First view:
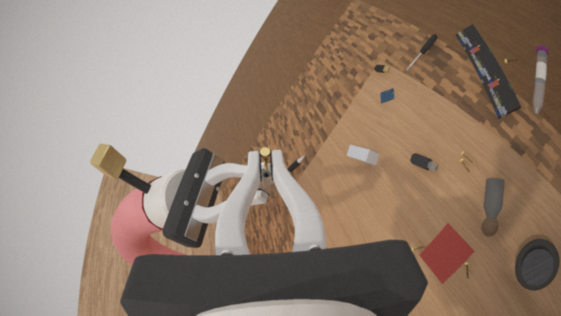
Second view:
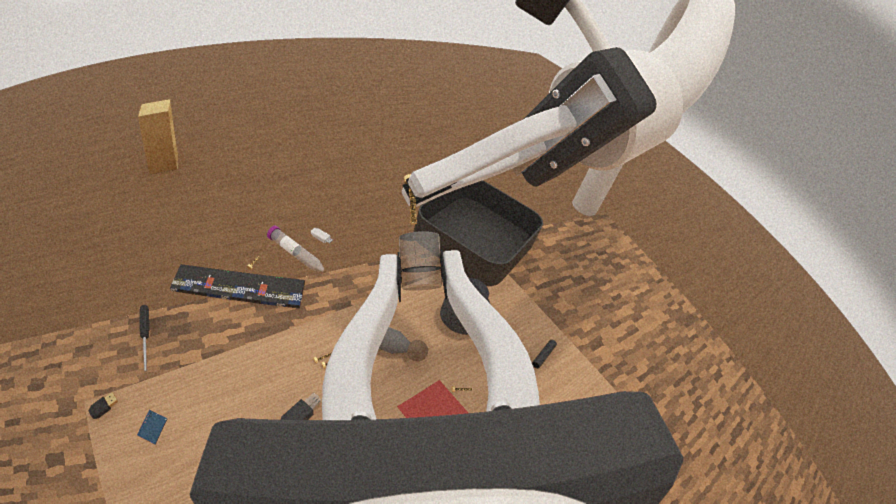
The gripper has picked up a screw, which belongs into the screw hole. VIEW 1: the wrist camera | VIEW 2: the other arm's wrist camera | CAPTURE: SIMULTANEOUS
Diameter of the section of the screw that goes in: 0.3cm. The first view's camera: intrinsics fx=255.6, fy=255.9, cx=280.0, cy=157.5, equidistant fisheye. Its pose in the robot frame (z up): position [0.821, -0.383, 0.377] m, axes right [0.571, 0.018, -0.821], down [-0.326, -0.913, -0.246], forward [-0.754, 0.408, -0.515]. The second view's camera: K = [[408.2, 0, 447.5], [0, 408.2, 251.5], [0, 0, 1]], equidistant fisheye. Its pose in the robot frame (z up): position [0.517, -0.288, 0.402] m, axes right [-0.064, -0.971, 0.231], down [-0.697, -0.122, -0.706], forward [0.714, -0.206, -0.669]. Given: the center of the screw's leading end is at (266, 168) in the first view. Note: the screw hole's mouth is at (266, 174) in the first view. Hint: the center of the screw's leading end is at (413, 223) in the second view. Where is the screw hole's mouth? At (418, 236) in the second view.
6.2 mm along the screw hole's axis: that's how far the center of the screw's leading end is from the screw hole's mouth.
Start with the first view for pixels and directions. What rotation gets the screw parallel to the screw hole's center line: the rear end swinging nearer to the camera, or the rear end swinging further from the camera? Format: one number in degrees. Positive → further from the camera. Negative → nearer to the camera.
0
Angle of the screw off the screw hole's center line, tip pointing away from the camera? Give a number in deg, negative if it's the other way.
0
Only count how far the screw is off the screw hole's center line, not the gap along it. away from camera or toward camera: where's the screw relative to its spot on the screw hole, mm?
away from camera, 2.1 mm
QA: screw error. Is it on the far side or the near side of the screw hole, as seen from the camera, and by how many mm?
Far side, 2.1 mm
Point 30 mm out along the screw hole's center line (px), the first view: (265, 153)
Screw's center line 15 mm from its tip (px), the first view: (265, 157)
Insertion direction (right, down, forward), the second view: [0.07, 0.98, -0.19]
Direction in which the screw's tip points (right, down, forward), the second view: [0.07, 0.98, -0.17]
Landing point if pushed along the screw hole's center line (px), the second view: (414, 236)
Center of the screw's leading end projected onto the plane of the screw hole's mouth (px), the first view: (266, 172)
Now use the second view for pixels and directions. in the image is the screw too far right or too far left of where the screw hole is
too far left
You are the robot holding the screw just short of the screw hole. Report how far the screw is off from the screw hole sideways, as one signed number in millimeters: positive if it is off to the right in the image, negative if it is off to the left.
-2.0 mm
